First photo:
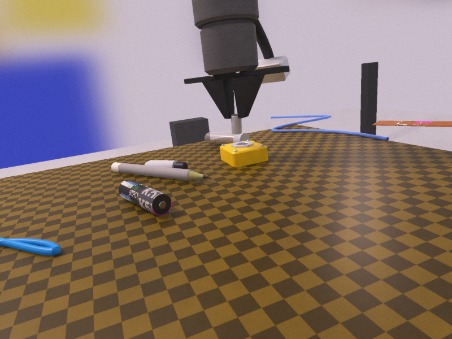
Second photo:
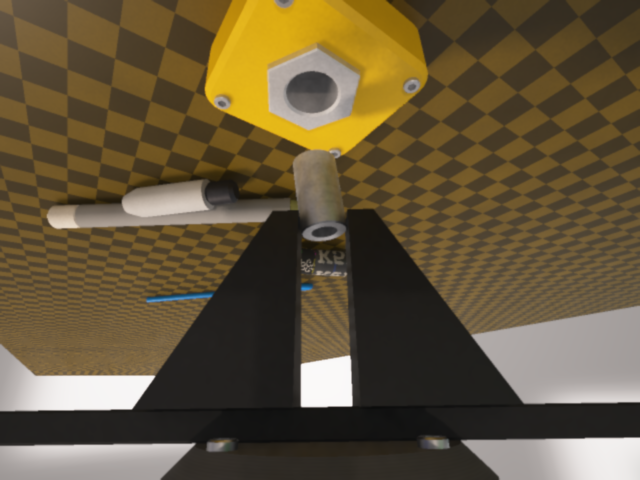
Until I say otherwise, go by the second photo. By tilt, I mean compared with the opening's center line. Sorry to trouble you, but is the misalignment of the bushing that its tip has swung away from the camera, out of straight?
No
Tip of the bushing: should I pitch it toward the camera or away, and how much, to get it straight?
Away, 2°
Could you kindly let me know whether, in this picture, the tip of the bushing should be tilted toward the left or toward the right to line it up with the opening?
The tip should be tilted toward the right.
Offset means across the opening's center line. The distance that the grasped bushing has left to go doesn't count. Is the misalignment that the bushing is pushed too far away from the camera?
Yes
